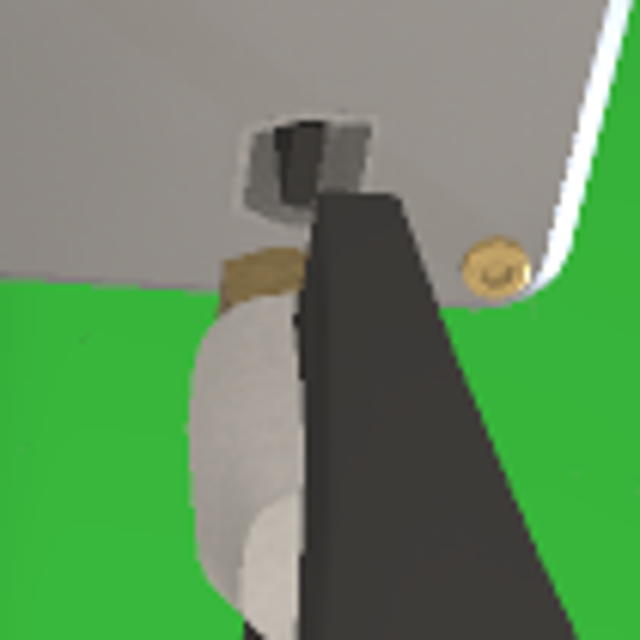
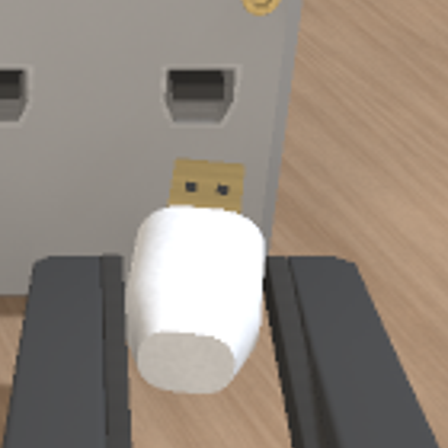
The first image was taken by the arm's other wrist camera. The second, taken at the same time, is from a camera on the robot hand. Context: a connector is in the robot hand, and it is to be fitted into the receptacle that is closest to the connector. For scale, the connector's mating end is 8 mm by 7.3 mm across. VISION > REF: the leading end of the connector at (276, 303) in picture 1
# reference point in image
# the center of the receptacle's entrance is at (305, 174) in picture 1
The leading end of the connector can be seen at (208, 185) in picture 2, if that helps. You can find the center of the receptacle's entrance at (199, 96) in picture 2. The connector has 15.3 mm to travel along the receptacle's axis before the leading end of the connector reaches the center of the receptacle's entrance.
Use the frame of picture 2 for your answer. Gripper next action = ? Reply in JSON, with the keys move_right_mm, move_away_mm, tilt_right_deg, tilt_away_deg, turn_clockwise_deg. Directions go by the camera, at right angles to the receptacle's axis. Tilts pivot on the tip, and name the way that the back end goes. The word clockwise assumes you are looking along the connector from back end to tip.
{"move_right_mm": 0.6, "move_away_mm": -2.9, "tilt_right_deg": 9, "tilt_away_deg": 1, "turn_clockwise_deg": 0}
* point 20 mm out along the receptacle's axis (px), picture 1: (329, 351)
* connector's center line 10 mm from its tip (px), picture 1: (289, 380)
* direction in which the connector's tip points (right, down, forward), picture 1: [0.00, -0.49, 0.87]
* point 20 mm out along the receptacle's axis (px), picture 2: (213, 188)
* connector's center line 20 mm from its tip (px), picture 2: (194, 295)
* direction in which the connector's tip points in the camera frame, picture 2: [0.16, -0.62, 0.77]
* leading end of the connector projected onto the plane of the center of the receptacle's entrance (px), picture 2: (197, 116)
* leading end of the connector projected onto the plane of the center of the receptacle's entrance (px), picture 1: (262, 171)
